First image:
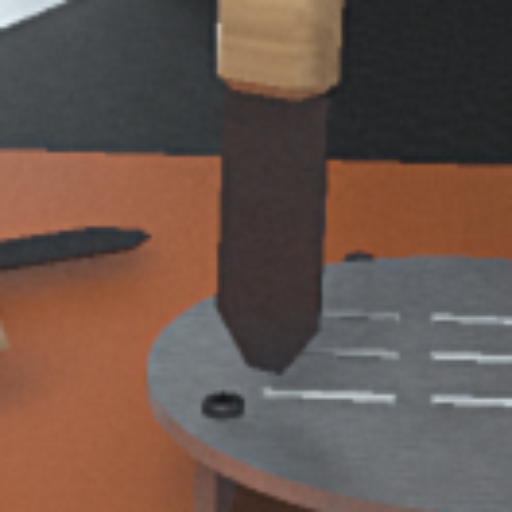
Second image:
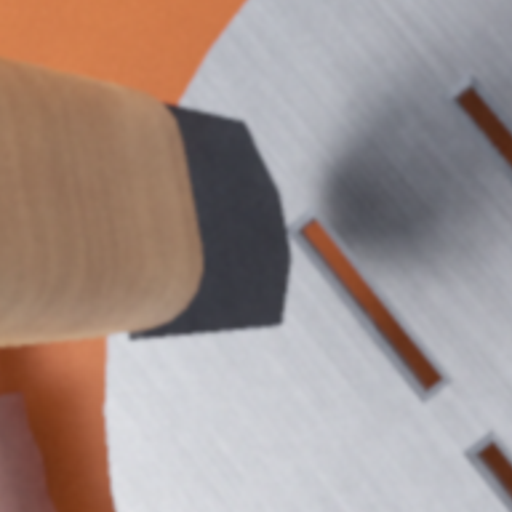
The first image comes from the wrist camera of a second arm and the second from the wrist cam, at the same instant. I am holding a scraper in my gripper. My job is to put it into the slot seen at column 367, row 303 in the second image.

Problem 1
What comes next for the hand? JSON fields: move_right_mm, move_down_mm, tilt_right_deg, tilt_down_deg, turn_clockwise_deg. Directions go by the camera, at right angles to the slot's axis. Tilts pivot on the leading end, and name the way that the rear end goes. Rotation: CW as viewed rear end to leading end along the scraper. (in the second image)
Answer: {"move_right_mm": 6.6, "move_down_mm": 6.9, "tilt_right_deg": 0, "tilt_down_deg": 0, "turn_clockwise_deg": -28}
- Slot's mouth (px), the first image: (328, 396)
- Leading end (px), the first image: (265, 370)
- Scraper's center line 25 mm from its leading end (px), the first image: (272, 208)
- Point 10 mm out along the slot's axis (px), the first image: (331, 333)
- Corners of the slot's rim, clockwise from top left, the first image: (266, 391), (390, 396), (390, 401), (265, 396)
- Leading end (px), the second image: (283, 225)
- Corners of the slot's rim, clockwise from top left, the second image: (295, 230), (311, 216), (442, 378), (424, 392)
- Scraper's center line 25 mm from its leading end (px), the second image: (194, 219)
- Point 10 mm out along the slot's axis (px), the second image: (339, 305)
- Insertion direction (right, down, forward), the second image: [0.38, 0.01, 0.93]
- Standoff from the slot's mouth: 4.0 mm
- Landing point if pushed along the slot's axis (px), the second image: (295, 226)
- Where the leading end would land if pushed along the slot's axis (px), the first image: (263, 396)
